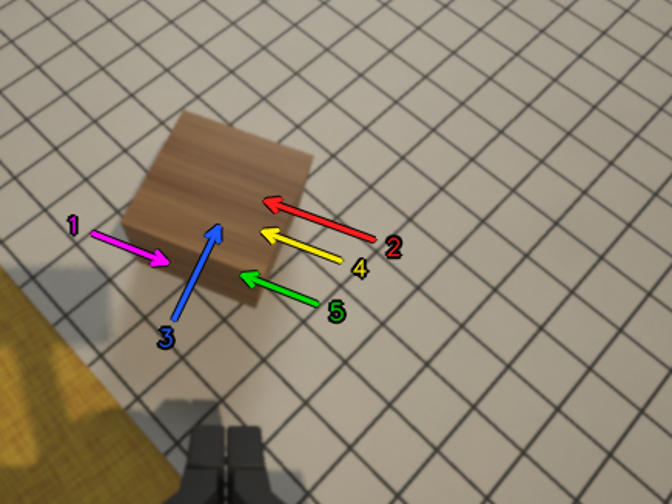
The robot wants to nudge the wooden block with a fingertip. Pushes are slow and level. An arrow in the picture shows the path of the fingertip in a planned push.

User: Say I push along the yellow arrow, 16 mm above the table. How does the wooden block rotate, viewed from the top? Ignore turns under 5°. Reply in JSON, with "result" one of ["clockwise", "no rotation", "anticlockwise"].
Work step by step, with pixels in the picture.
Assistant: The push goes from (340, 260) to (263, 231).
In the picture, it goes mostly left.
The center of mass is at (220, 212).
The push's line passes through the center of mass.
Pushing left, through the center of mass, slides it with almost no turn.
Answer: {"result": "no rotation"}
